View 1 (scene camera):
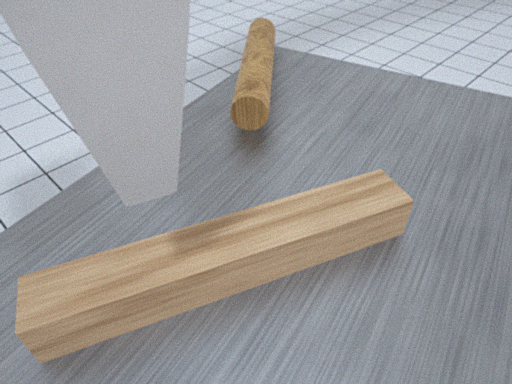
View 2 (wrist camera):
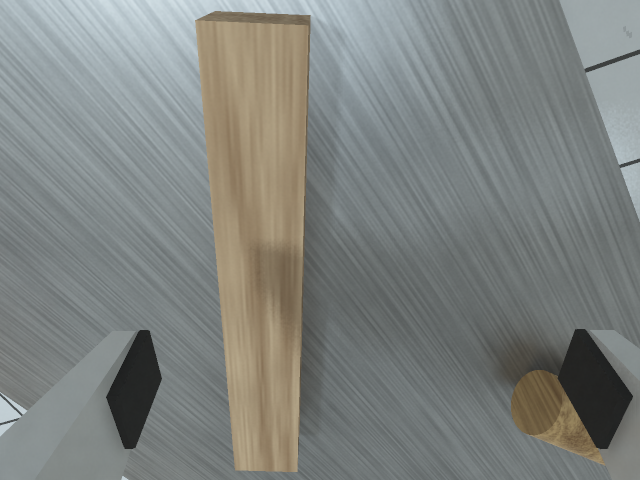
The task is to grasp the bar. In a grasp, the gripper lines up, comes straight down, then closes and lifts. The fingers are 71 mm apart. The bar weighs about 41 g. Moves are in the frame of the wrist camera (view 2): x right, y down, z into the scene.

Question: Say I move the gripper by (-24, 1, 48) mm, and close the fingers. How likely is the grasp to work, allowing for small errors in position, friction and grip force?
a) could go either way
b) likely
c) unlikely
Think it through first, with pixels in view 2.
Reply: Open fingertips: (129, 316) and (386, 315)
Their height above the table: 23 mm
Way in: clear.
Between the pads: nothing. They close 3 mm short of it.
Answer: c

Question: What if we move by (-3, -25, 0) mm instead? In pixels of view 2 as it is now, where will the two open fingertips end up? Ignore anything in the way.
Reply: (136, 211) and (544, 209)

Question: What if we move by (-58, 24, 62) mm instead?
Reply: (37, 383) and (268, 383)

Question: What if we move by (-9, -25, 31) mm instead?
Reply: (164, 218) and (458, 216)

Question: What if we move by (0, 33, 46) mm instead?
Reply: (215, 433) and (476, 433)

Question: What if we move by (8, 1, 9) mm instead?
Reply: (214, 348) and (581, 347)
